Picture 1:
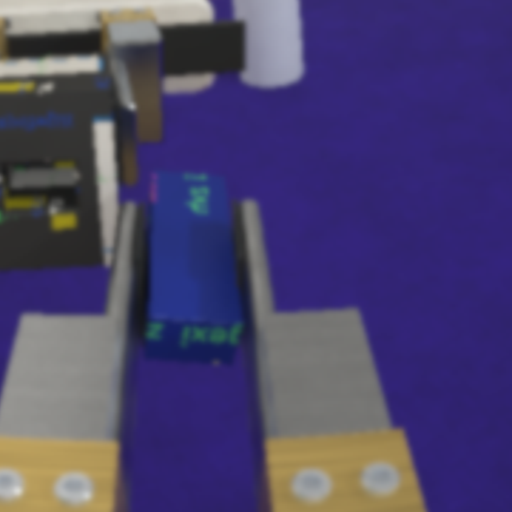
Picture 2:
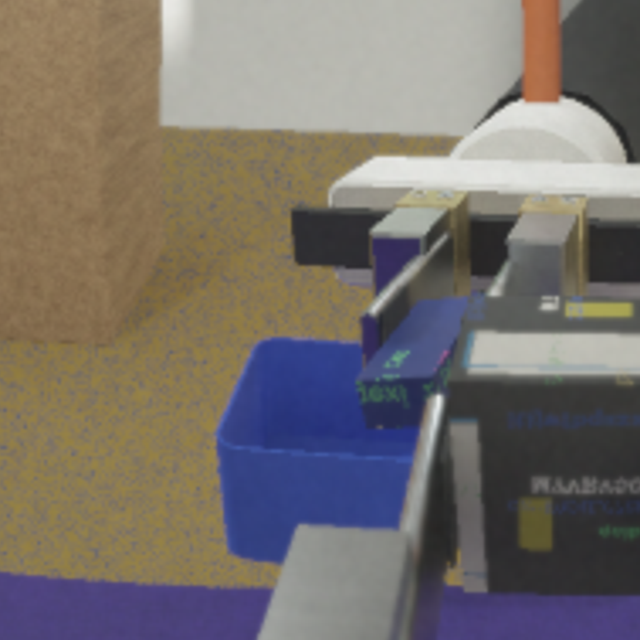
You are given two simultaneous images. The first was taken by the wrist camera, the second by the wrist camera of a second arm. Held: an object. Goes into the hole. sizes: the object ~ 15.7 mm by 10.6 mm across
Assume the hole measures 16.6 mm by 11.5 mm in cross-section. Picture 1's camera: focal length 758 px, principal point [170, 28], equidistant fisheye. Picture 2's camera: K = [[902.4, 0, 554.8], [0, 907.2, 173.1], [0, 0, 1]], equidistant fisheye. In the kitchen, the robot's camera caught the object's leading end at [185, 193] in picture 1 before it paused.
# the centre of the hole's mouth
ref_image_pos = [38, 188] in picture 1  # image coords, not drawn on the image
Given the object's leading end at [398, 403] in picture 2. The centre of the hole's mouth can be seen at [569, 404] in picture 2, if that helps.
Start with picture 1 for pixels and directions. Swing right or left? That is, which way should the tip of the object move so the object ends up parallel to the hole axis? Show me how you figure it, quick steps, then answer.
Tip at [185, 193]
30 mm back along its center line: [189, 280]
If it were straight, that would be at [204, 263]
The difference has a component of 14.9 px left
At about 5.33 px/mm, that's 14.9 / 5.33 = 2.8 mm
Its tail end leans asin(2.8 / 30) = 5° that way, so its tip points right
Answer: left
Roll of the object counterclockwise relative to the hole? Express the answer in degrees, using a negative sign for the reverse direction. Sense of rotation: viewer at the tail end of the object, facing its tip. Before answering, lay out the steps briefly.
Across its tip, its midline runs from [150, 189] to [220, 196]
Matched to the hole, that would run from [150, 194] to [221, 191]
So it's rolled about 8° clockwise
Answer: -8
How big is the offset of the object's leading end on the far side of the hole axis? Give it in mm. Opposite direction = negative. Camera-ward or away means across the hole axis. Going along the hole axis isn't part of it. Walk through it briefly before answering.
Picture 1: tip at [185, 193], hole at [38, 188]
Picture 2: tip at [398, 403], hole at [569, 404]
Let g be the gap along the axis, d the offset away from picture 1's camera, and s the offset to the right in picture 1
s ≈ 32.5 mm
In picture 1 it looks -3.6 mm out along the axis: 0.44 g + 0.88 d - 0.2 s = -3.6
In picture 2 it looks -1.2 mm out along the axis: 0.55 g - 0.83 d - 0.02 s = -1.2
Solving: g = 2.3 mm, d = 2.2 mm
Answer: 2.2
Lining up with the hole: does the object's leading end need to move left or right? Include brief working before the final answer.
Tip at [185, 193], hole at [38, 188]
Gap along the axis ≈ 2.2 mm
Pushed straight in, it lands at [184, 188]
Its miss has a component of 146.3 px right
Scale that way ≈ 4.5 px/mm
Offset = 146.3 / 4.5 = 32.5 mm
Answer: left
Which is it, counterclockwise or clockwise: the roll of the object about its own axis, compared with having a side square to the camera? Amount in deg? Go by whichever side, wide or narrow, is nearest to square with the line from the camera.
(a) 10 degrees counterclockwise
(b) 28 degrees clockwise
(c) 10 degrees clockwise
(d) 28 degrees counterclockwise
c
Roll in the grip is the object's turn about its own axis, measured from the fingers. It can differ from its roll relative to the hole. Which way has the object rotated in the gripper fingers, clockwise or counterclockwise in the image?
Clockwise
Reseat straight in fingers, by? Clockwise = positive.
-8°
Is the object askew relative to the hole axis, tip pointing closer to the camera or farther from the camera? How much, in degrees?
8 degrees closer
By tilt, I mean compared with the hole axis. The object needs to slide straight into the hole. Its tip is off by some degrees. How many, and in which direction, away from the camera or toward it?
8 degrees, toward the camera.
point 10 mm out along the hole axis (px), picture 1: [35, 209]
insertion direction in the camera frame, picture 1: [-0.10, -0.24, 0.97]
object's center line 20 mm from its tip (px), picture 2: [425, 362]
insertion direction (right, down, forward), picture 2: [-0.03, 0.33, -0.94]
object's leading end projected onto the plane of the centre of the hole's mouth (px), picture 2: [396, 409]
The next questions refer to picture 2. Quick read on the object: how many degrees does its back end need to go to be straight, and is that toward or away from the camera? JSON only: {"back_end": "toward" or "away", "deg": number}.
{"back_end": "toward", "deg": 6}
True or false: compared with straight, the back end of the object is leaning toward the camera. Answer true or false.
false
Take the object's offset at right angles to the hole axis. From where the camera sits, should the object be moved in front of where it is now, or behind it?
in front
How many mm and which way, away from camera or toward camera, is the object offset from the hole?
8.3 mm away from the camera.
